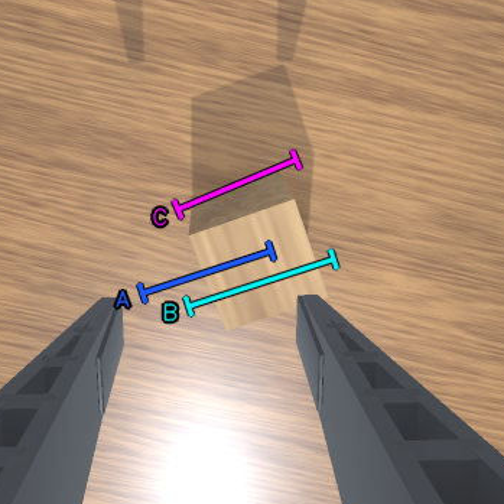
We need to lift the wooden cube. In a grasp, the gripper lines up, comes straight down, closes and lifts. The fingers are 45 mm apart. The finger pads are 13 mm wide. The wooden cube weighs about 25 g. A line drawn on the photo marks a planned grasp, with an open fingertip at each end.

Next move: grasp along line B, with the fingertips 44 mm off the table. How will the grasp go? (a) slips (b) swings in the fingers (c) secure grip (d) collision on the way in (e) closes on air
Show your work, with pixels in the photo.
Open fingertips: (188, 306) and (333, 259)
Way in: clear.
Between the pads: nothing. They close 9 mm short of it.
Answer: e
